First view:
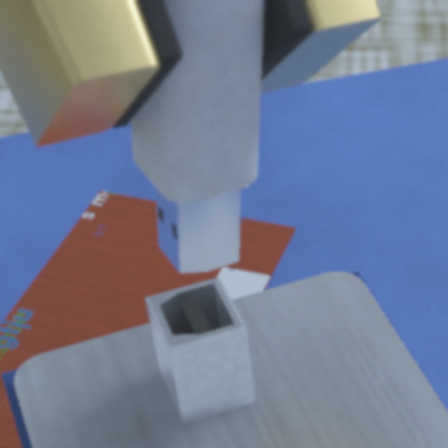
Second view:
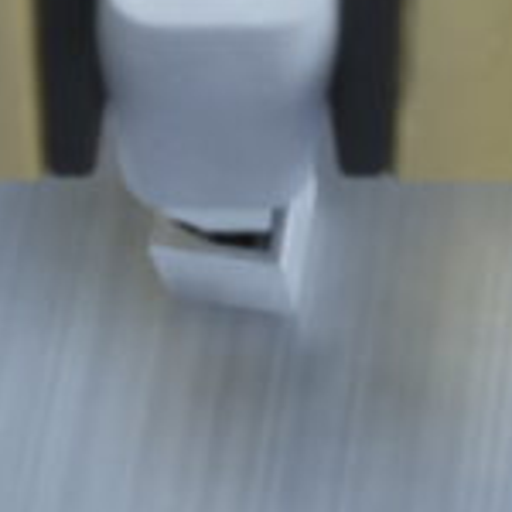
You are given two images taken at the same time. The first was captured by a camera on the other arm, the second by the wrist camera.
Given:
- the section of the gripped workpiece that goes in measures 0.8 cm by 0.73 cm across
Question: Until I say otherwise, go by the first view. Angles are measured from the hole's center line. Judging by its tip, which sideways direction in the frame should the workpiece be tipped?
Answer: Right
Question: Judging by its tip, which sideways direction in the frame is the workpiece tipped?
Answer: Left
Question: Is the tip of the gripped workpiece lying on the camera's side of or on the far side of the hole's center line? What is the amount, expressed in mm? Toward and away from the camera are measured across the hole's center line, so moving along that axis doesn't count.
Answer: camera's side, 2.3 mm
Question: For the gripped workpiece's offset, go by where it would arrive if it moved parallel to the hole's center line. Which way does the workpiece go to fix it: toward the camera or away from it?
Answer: Away from the camera, 2.3 mm.
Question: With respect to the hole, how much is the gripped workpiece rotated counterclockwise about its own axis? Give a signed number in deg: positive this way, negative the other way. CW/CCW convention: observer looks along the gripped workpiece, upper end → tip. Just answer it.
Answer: 10.1
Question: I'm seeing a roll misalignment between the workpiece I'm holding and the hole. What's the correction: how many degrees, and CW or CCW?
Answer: 10.1° CW
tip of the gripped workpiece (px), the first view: (196, 252)
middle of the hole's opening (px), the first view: (195, 311)
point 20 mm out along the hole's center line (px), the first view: (175, 187)
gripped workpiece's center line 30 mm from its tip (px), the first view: (193, 20)
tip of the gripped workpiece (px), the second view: (217, 175)
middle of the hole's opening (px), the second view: (228, 190)
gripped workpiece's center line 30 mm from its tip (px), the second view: (217, 6)
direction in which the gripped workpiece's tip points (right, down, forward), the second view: [0.00, 0.29, 0.96]
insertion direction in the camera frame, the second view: [0.10, 0.31, 0.94]
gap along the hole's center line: 11.7 mm
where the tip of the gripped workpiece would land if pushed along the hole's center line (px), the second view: (233, 223)
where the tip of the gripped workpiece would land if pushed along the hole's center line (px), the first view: (207, 322)
